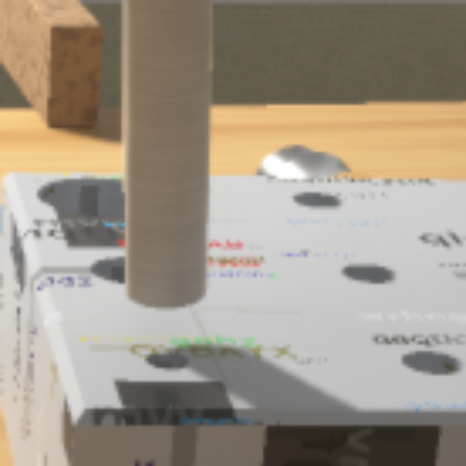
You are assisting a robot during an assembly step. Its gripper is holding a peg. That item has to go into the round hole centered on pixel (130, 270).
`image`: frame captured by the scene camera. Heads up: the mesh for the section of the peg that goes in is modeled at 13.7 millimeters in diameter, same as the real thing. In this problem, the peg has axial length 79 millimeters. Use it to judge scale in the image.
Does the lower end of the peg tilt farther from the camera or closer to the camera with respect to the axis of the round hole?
farther

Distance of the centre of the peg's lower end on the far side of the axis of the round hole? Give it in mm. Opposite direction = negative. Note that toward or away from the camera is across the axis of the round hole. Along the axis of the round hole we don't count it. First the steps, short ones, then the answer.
Lower end at (165, 289), round hole at (130, 270)
Gap along the axis ≈ 7.4 mm
Pushed straight in, it lands at (162, 331)
Its miss has a component of 58.6 px closer to the camera
Scale that way ≈ 1.93 px/mm
Offset = 58.6 / 1.93 = 30.4 mm
Answer: -30.4

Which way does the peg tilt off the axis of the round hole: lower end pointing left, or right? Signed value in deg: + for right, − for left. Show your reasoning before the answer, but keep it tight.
Lower end at (165, 289)
30 mm back along its center line: (167, 116)
If it were straight, that would be at (179, 108)
The difference has a component of 11.4 px left
At about 6.3 px/mm, that's 11.4 / 6.3 = 1.8 mm
Its top leans asin(1.8 / 30) = 3° that way, so its lower end points right
Answer: 3

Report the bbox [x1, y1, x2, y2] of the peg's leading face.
[124, 270, 206, 308]

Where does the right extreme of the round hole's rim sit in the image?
(171, 273)

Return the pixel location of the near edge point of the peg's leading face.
(165, 308)

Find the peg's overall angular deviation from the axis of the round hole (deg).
9 deg
